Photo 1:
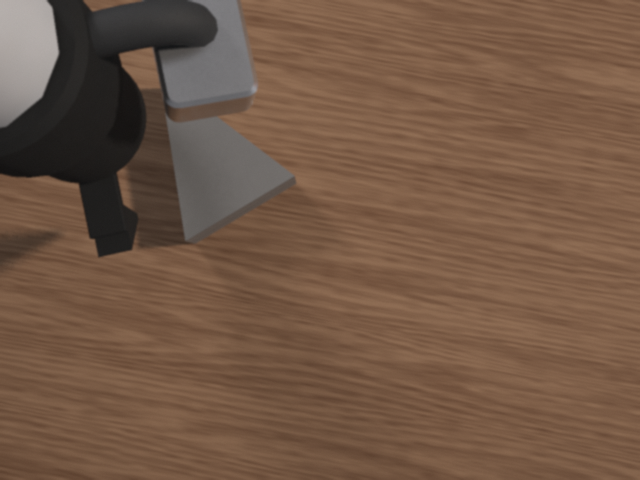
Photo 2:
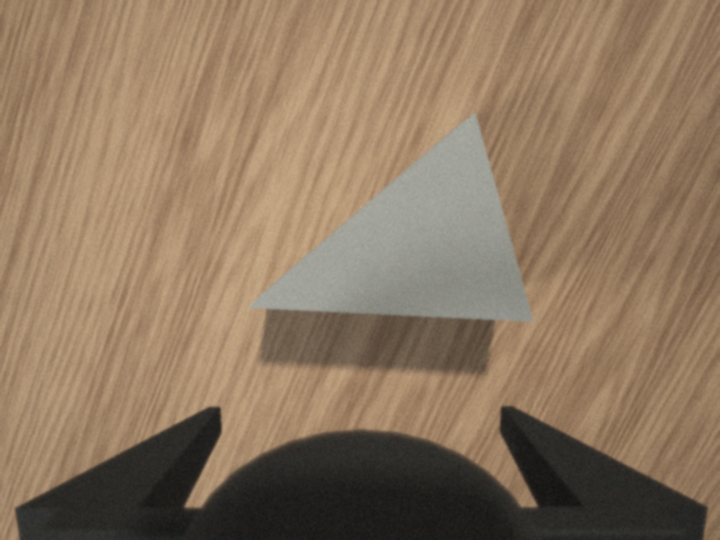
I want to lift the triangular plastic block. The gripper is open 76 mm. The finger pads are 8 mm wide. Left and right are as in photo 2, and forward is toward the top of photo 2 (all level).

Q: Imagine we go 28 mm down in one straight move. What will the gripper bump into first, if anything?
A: Nothing
